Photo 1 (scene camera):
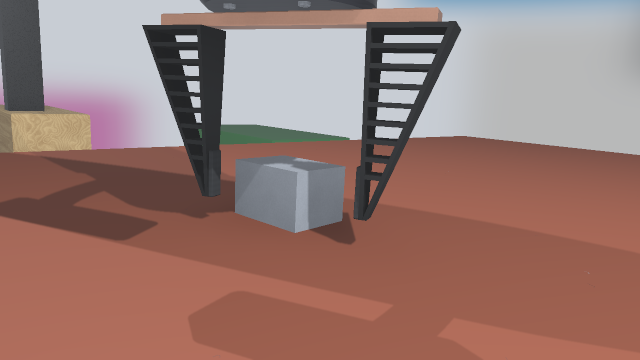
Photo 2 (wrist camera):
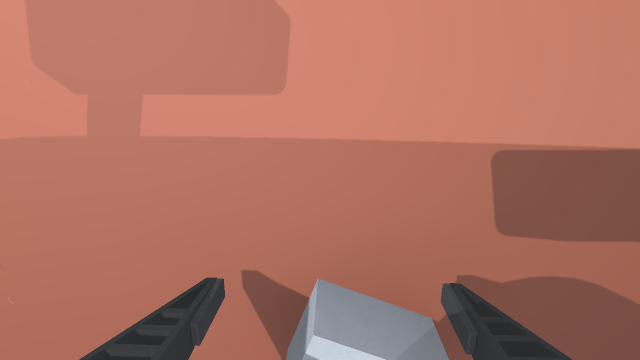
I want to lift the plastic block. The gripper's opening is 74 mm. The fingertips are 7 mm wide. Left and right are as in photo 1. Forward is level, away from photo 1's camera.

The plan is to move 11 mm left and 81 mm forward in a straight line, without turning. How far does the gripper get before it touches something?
About 40 mm
